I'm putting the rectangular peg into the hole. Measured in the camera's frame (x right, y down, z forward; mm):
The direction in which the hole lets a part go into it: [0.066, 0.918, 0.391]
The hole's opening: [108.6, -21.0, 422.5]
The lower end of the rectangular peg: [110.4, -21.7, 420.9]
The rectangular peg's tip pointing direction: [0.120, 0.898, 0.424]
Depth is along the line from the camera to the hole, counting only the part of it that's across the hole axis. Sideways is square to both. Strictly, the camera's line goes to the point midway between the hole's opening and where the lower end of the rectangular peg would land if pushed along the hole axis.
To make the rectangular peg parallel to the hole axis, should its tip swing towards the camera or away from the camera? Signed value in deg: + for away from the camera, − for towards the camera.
-3

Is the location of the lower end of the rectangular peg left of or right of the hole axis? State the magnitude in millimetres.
Right, 2.2 mm

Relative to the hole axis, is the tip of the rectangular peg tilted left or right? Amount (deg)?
Right, 2°

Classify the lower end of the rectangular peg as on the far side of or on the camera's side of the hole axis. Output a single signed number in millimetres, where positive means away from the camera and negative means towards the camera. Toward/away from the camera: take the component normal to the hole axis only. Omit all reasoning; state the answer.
-0.7
